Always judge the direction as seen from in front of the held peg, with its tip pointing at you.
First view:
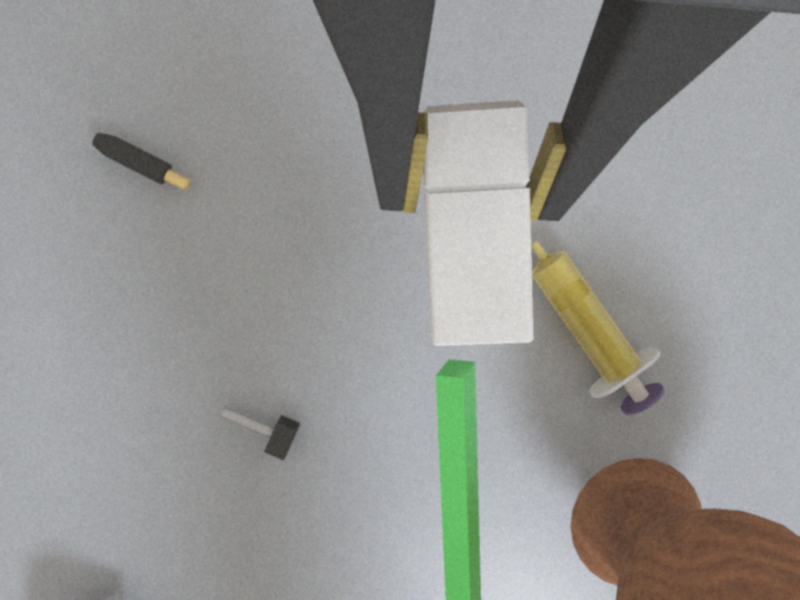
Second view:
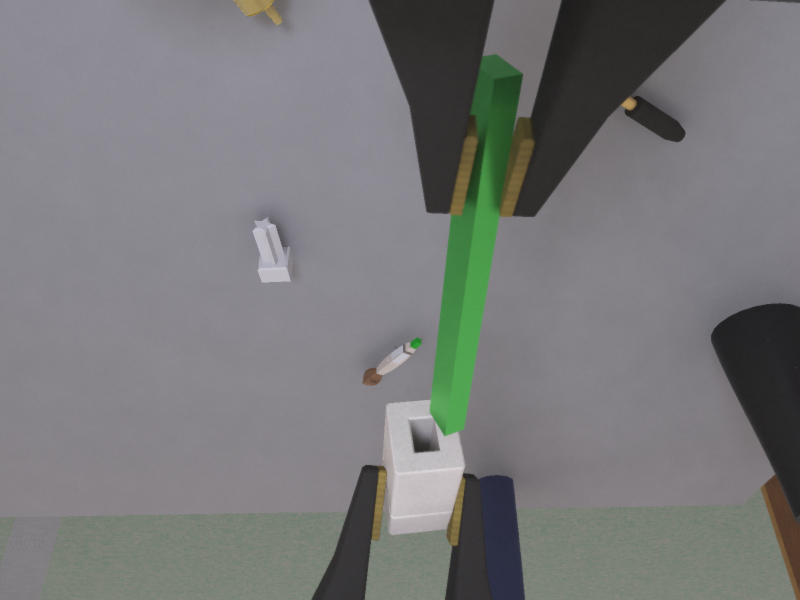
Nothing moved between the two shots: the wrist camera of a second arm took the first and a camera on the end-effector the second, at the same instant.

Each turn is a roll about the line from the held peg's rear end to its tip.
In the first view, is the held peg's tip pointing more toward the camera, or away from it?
toward
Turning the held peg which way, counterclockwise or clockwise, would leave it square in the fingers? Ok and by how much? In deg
counterclockwise, 24.2 degrees
